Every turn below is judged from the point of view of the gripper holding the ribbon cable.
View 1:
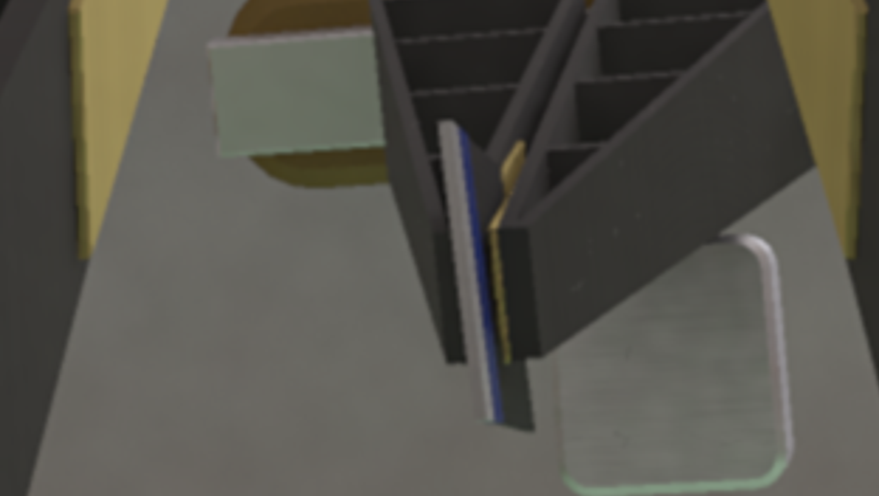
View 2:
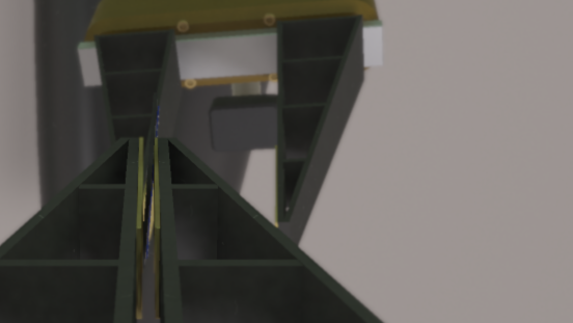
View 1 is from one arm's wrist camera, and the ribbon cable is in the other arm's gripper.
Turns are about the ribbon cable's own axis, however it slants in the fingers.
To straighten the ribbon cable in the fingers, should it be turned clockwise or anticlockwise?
Anticlockwise
